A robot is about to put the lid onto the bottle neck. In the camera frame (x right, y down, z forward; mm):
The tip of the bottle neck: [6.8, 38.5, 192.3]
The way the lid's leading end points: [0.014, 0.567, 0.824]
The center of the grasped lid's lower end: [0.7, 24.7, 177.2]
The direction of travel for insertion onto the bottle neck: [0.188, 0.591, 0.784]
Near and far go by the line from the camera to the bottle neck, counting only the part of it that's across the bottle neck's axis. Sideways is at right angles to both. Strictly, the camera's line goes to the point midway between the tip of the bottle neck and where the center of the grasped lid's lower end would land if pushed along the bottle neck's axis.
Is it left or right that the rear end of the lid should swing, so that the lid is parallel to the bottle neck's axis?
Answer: Left

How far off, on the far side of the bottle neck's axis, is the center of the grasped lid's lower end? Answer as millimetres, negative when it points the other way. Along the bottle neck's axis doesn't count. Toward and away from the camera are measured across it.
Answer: 3

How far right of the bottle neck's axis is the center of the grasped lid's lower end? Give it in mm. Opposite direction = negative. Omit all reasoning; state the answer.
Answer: -1

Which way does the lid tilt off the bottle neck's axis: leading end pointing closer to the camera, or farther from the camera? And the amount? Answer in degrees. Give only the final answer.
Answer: Farther, 5 degrees
